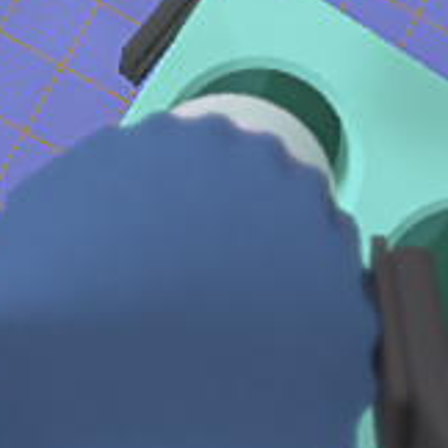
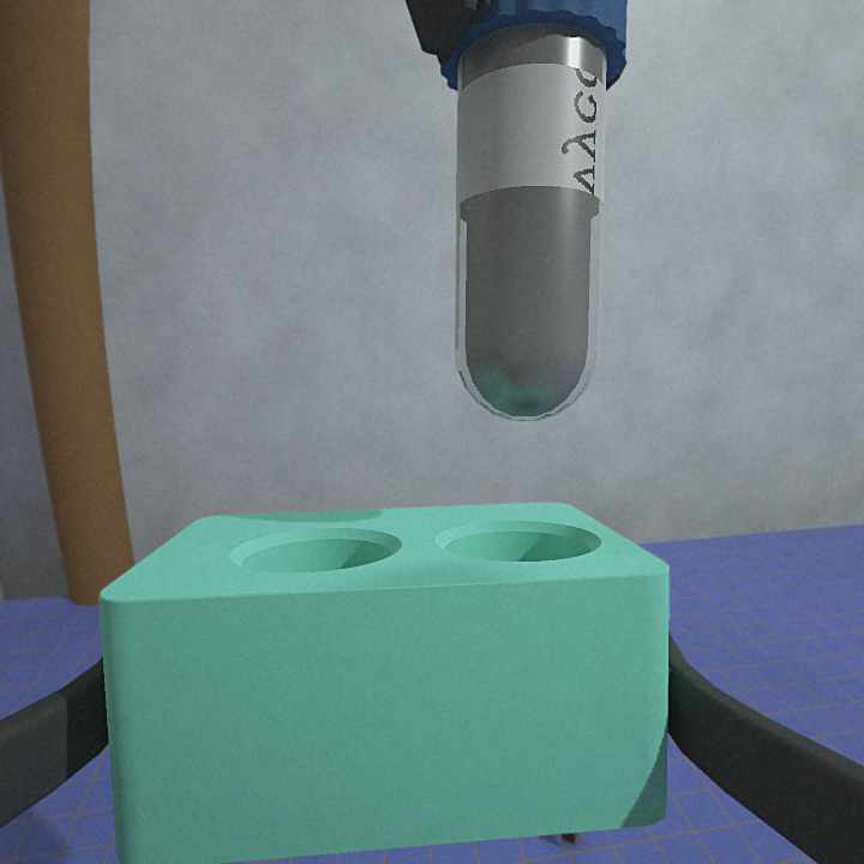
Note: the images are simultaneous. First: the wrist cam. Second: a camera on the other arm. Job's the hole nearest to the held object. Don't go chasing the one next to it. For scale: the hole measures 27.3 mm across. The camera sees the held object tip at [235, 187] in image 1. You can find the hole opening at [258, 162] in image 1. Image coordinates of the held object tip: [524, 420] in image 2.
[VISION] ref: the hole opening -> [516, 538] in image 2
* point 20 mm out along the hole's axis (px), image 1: [256, 183]
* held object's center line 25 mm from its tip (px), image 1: [219, 222]
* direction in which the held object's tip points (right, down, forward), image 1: [0.03, 0.07, 1.00]
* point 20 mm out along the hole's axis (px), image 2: [515, 433]
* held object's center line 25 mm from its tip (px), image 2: [526, 286]
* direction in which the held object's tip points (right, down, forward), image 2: [-0.01, 1.00, 0.05]
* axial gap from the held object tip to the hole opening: 22.2 mm
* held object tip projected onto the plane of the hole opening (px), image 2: [525, 535]
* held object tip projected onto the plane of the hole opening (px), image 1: [240, 164]
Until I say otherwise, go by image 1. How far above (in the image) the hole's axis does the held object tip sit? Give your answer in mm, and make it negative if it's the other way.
-0.3
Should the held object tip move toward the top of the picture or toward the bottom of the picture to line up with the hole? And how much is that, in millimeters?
0.3 mm up
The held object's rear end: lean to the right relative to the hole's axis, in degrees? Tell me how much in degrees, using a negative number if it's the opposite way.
-2
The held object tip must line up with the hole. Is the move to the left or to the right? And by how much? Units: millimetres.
2.7 mm right
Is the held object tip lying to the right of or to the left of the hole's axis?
left
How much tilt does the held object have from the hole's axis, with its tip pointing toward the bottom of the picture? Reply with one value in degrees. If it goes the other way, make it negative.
0
